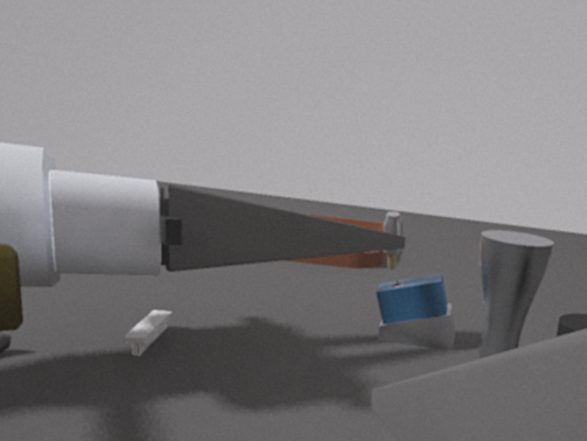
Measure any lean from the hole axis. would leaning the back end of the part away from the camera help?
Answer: yes
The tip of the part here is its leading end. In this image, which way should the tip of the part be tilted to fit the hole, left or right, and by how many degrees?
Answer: Right, 12 degrees
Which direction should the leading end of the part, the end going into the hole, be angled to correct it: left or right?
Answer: right
